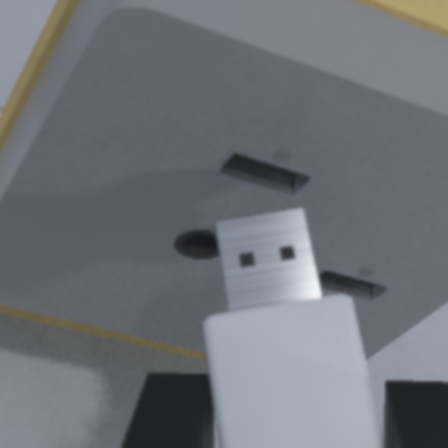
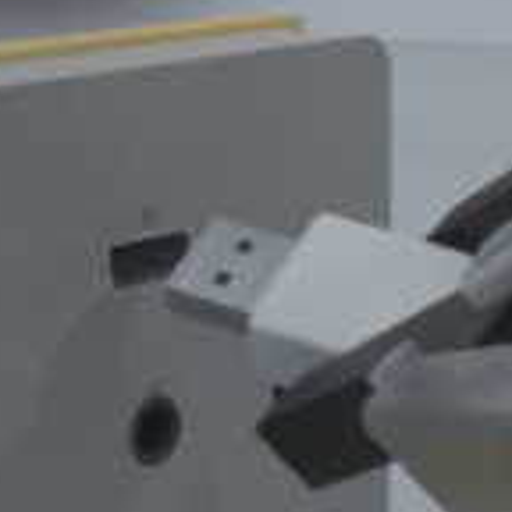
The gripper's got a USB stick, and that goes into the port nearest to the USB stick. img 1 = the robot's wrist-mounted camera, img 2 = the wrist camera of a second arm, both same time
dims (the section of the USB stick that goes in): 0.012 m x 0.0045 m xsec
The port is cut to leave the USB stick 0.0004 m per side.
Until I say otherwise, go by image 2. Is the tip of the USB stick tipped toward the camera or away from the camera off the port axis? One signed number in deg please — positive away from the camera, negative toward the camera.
-19
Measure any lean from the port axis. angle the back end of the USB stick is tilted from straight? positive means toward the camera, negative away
-19°
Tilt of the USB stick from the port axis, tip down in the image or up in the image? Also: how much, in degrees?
Up, 7 degrees
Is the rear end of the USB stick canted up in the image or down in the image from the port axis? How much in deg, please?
Down, 7 degrees
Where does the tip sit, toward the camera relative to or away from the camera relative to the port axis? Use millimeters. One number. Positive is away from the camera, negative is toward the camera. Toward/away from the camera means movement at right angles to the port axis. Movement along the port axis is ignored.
-2.1
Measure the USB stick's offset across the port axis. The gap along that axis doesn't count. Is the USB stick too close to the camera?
Yes.
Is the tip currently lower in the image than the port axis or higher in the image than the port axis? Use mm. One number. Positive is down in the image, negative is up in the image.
-0.5
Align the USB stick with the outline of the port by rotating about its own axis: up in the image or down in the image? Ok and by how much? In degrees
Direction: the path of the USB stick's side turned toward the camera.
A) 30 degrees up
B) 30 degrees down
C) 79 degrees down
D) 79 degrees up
A
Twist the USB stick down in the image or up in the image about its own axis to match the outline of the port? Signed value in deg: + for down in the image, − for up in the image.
-30
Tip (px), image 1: [259, 217]
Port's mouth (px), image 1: [264, 174]
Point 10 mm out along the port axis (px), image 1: [267, 236]
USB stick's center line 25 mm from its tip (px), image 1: [296, 423]
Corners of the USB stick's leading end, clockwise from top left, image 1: [214, 220], [304, 205], [302, 214], [215, 228]
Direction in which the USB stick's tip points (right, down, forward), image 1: [-0.15, -0.86, 0.48]
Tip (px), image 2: [190, 262]
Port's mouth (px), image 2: [149, 260]
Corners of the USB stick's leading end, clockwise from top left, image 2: [213, 213], [216, 241], [167, 312], [162, 284]
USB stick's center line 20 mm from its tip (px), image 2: [352, 313]
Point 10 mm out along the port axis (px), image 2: [212, 271]
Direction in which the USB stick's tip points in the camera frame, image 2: [-0.87, -0.30, 0.40]
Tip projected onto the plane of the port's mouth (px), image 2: [138, 253]
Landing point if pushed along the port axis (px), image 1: [257, 166]
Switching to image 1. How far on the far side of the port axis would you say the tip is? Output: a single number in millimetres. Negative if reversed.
-1.9
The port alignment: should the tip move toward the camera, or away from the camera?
Away
